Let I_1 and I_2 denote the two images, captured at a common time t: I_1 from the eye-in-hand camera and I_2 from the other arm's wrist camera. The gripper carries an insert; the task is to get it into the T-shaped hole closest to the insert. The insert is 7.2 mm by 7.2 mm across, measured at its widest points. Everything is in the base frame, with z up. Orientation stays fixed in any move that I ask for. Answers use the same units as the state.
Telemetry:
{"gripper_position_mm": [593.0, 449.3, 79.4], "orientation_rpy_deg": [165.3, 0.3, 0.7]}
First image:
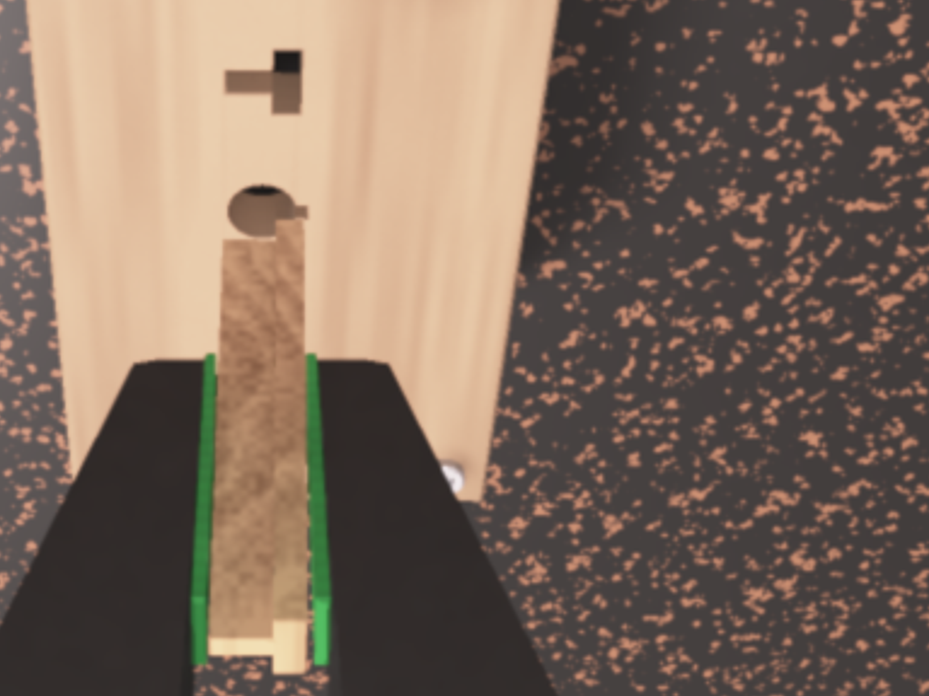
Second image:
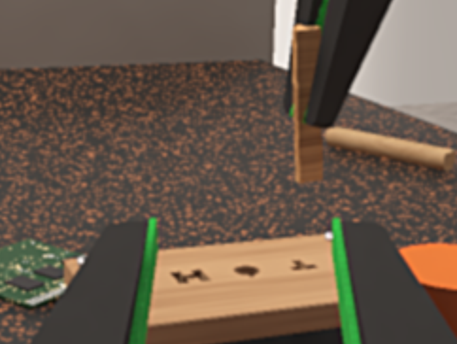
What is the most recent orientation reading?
[165.3, 0.3, 0.7]
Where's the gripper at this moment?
[593.0, 449.3, 79.4]
